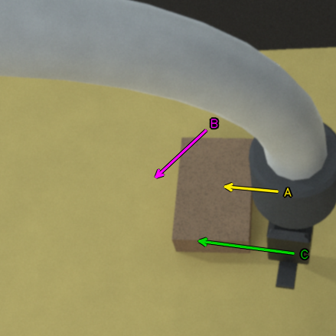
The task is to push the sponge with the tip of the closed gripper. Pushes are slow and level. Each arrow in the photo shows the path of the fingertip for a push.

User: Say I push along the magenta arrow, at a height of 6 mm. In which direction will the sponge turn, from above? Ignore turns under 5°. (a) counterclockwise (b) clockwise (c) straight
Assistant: a
